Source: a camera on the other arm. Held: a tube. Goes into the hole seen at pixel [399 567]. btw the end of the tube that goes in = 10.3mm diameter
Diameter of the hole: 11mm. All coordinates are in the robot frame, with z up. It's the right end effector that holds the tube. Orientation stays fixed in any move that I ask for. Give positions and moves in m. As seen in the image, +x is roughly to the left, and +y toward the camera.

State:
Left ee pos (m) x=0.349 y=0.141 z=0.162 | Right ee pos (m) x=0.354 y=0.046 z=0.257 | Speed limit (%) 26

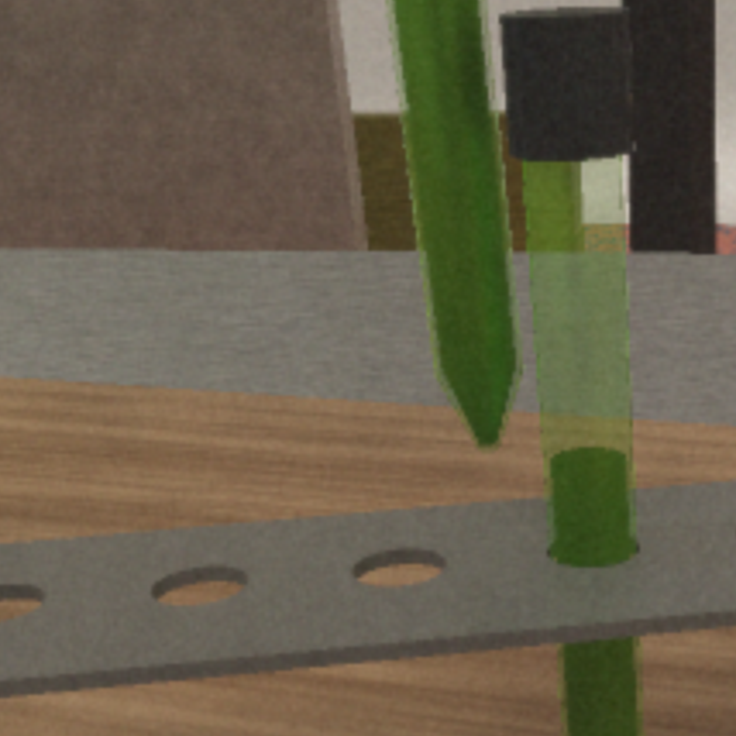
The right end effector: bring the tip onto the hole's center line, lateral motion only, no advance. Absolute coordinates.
x=0.366 y=0.056 z=0.257
